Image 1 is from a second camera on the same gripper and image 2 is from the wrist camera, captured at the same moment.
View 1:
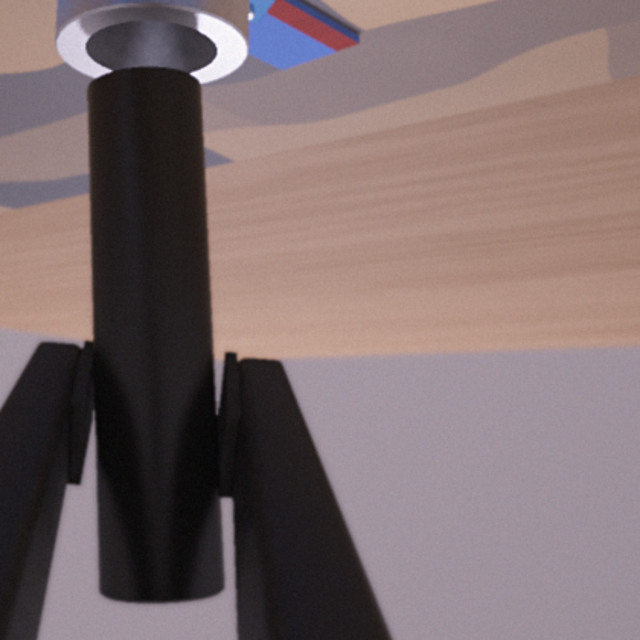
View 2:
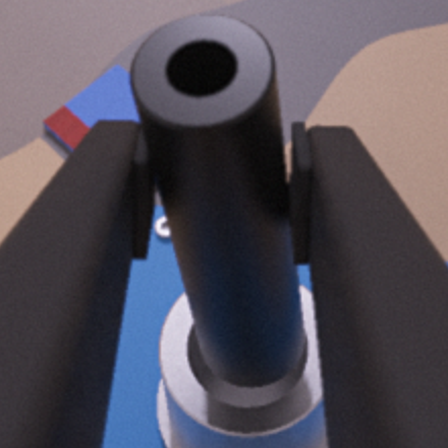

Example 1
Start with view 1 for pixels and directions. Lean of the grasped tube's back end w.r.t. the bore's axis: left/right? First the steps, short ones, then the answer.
Tip at (144, 89)
50 mm back along its center line: (155, 408)
If it were straight, that would be at (131, 408)
The difference has a component of 24.0 px right
At about 6.78 px/mm, that's 24.0 / 6.78 = 3.5 mm
Its back end leans asin(3.5 / 50) = 4° that way, so its tip points left
Final answer: right

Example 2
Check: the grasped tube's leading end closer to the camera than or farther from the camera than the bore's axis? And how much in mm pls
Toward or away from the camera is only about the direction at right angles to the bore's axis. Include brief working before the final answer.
View 1: tip at (144, 89), bore at (151, 51)
View 2: tip at (252, 336), bore at (247, 346)
Let g be the gap along the axis, d the offset away from view 1's camera, and s the offset to the right in view 1
s ≈ -0.9 mm
In view 1 it looks 5.9 mm out along the axis: 0.91 g + 0.41 d = 5.9
In view 2 it looks 1.7 mm out along the axis: 0.4 g + 0.91 d + 0.06 s = 1.7
Solving: g = 7.0 mm, d = -1.2 mm
Final answer: closer, 1.2 mm

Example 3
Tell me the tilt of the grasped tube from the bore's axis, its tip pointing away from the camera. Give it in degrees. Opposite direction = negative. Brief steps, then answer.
If it were straight, the grasped tube would be seen about 68° from end-on
It's seen about 68° from end-on
Its back end leans 68 - 68 = 0°
Final answer: 0

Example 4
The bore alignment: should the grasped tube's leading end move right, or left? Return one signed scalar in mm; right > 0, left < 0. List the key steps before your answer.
Tip at (144, 89), bore at (151, 51)
Gap along the axis ≈ 7.0 mm
Pushed straight in, it lands at (145, 47)
Its miss has a component of 5.8 px left
Scale that way ≈ 6.22 px/mm
Offset = 5.8 / 6.22 = 0.9 mm
Final answer: 0.9
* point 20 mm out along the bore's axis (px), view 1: (147, 170)
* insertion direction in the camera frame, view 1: [0.04, -0.98, 0.20]
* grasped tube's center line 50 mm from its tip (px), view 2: (222, 179)
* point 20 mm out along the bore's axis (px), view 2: (245, 295)
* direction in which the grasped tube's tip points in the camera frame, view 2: [0.11, 0.65, 0.75]
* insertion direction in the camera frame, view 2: [0.04, 0.65, 0.76]
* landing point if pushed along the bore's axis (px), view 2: (252, 353)

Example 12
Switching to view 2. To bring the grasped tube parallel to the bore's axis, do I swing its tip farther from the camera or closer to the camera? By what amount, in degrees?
farther, 1°

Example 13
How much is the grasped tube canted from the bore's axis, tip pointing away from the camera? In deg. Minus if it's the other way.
-1
